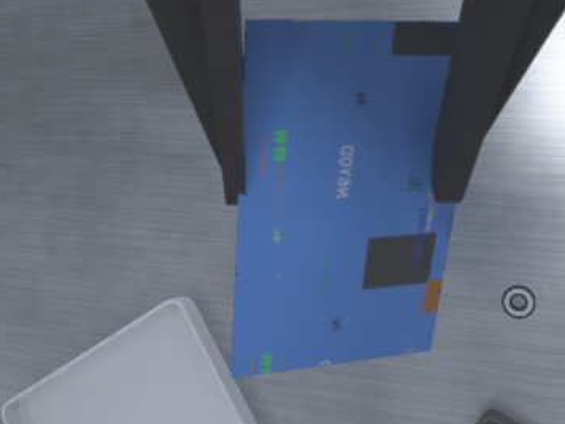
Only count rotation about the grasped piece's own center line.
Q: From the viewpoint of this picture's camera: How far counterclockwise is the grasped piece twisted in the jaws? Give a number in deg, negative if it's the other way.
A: +17

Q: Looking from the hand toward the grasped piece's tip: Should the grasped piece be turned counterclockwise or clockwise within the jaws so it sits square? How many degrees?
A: Clockwise, 17°
